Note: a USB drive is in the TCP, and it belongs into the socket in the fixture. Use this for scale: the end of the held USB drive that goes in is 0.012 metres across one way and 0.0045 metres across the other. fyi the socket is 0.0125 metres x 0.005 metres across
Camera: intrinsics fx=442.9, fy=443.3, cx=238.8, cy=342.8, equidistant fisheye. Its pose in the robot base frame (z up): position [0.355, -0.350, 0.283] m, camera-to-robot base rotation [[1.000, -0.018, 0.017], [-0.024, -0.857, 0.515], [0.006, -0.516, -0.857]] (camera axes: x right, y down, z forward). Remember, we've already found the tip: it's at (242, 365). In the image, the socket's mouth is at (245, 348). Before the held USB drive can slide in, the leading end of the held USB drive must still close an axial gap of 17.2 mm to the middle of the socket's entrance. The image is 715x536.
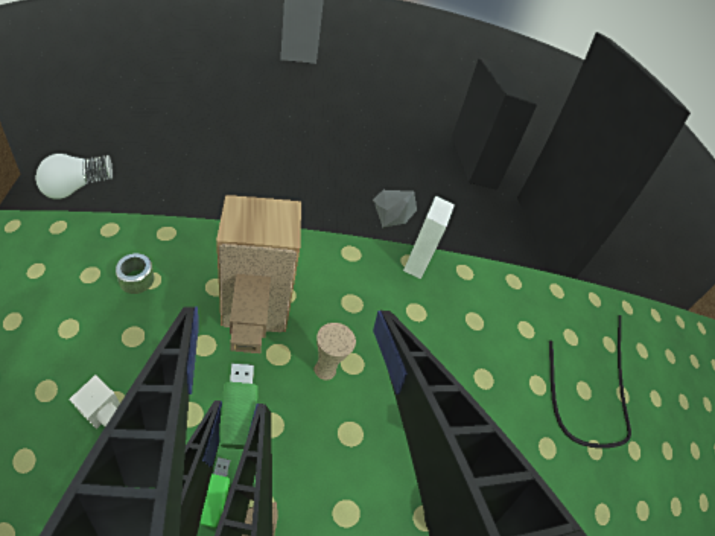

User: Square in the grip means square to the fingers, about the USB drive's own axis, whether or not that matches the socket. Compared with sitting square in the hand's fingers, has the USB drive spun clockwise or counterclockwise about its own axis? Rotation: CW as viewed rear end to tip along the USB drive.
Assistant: clockwise
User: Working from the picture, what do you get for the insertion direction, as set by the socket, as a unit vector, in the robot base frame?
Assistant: [0.13, 0.99, 0.00]
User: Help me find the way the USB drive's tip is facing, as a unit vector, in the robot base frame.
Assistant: [0.10, 0.99, 0.04]
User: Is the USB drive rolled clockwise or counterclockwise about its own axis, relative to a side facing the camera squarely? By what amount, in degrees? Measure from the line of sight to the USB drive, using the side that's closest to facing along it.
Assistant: Unclear from this view: probably between 5° clockwise and 28° counterclockwise. A closer look or another angle would help.
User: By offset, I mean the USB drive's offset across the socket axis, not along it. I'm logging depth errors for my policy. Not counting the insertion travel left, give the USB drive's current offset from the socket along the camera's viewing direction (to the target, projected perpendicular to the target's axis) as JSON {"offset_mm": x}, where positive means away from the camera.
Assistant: {"offset_mm": -10.0}
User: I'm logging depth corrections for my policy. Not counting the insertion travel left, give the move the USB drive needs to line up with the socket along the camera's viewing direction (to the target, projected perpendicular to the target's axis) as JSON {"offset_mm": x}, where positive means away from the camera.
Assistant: {"offset_mm": 10.0}
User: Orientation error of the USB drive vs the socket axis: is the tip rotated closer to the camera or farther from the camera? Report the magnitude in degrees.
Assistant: closer, 2°
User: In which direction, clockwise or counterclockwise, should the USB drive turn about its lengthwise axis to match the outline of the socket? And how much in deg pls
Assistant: Hard to tell from this view: somewhere between 26° clockwise and 7° counterclockwise. I'd look again from closer, or from another side.
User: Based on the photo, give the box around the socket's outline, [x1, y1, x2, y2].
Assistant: [235, 345, 256, 351]
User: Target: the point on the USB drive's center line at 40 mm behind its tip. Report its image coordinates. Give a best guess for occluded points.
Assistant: (237, 435)
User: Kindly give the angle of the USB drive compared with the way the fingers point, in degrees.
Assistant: 11°
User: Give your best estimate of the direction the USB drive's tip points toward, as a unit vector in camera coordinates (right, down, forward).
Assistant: [0.07, -0.88, 0.48]
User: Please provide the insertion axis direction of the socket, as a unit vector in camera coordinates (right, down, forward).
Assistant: [0.11, -0.85, 0.51]
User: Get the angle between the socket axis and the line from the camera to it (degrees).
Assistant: 60°
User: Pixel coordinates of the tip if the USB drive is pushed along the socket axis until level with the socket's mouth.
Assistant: (245, 339)
